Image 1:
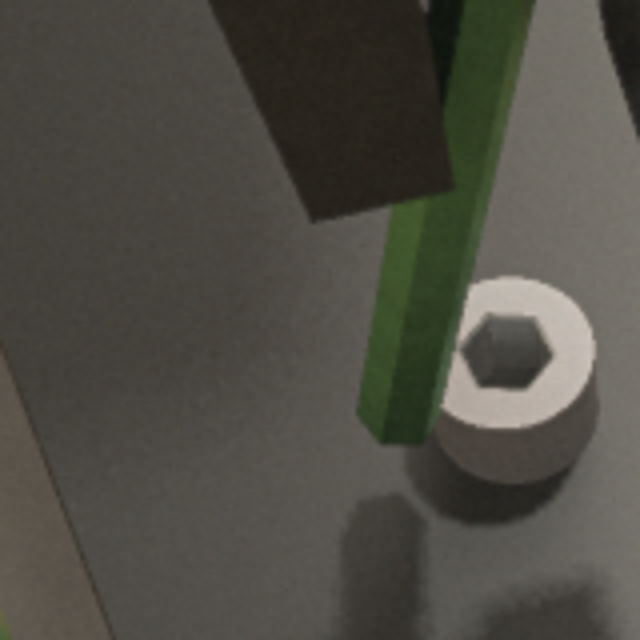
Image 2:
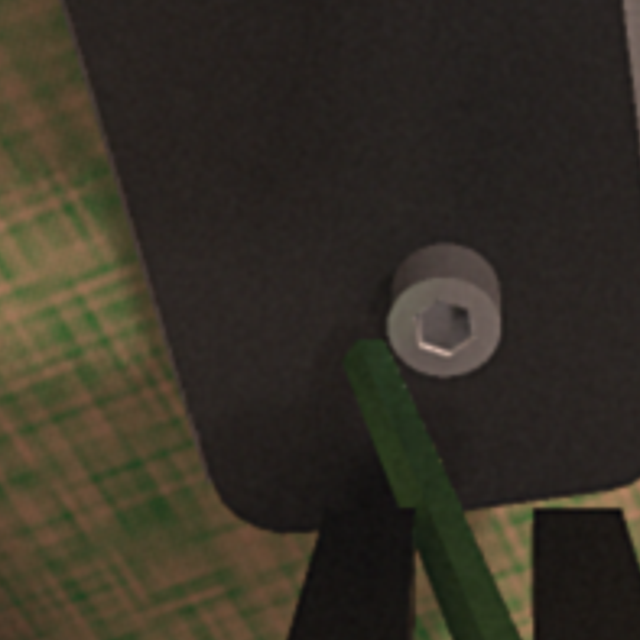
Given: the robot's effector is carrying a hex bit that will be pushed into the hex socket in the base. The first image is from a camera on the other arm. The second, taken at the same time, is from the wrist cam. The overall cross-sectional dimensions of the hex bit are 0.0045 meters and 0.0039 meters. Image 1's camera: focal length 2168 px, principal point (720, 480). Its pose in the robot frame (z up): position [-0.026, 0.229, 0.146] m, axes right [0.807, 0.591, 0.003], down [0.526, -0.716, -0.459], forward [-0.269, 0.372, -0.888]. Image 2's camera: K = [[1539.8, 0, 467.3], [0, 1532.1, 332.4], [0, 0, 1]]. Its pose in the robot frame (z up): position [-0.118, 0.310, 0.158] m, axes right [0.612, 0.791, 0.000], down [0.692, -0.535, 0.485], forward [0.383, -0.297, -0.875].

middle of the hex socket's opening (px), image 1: (506, 352)
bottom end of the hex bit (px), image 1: (397, 417)
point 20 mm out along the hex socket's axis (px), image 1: (469, 126)
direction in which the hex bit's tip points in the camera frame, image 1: [-0.23, 0.53, 0.81]
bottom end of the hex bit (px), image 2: (367, 359)
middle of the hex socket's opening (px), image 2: (444, 327)
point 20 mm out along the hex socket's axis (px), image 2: (440, 461)
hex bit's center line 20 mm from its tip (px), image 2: (420, 484)
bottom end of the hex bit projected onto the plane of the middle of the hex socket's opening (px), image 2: (367, 355)
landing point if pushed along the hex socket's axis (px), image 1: (399, 422)

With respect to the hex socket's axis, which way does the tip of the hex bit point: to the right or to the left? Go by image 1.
left

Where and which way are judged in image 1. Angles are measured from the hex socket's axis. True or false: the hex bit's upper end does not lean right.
false

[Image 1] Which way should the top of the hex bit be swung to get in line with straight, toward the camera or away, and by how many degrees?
Toward the camera, 3°

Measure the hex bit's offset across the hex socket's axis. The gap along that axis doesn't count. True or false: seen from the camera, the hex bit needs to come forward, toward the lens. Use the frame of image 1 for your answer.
False

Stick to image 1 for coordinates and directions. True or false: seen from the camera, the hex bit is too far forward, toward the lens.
True

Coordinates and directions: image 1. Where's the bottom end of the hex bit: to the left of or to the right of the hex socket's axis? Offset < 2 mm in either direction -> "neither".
left

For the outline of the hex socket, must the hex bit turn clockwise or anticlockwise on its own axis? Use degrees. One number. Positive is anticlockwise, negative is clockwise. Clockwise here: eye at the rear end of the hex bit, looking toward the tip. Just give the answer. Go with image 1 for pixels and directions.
-13

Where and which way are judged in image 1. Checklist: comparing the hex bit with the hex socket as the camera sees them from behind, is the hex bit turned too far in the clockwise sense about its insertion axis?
No
